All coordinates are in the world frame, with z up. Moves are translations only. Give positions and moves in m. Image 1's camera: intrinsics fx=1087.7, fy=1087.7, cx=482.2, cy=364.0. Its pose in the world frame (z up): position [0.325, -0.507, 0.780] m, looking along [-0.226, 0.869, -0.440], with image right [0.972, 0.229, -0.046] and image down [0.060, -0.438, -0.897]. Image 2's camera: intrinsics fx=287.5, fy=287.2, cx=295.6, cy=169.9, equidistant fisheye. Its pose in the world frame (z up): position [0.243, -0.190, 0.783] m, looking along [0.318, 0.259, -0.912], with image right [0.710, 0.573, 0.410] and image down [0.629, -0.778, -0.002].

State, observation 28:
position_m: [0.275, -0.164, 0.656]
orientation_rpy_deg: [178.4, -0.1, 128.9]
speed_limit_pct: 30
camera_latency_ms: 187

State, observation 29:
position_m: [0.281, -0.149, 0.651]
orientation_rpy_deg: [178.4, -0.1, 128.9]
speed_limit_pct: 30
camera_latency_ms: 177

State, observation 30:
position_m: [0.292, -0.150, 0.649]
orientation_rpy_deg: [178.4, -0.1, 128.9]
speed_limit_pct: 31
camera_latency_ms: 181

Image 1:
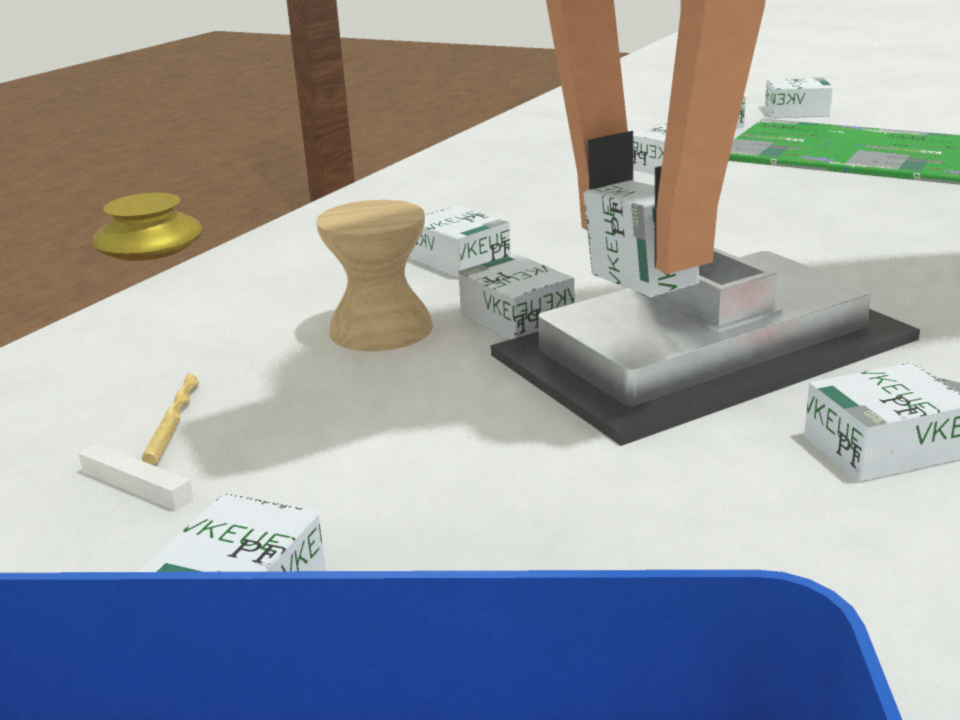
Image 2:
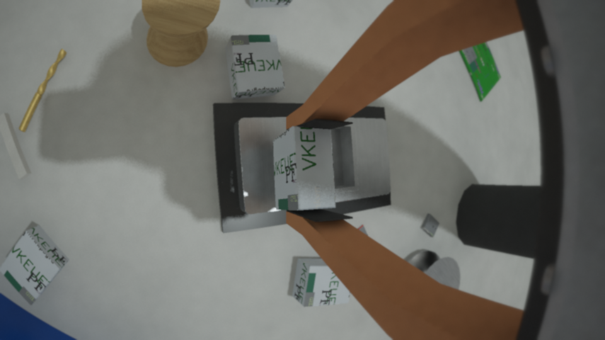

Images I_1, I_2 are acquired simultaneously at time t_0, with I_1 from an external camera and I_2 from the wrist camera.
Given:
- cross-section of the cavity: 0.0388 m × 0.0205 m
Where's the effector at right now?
[0.292, -0.150, 0.649]
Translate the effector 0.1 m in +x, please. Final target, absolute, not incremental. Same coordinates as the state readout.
[0.392, -0.150, 0.649]
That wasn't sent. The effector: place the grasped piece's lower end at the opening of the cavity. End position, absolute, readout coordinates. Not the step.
[0.312, -0.120, 0.644]
